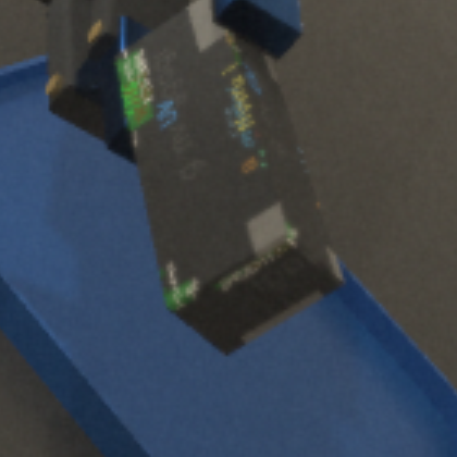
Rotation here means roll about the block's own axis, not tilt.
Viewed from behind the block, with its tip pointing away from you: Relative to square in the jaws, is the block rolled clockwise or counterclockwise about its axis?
counterclockwise
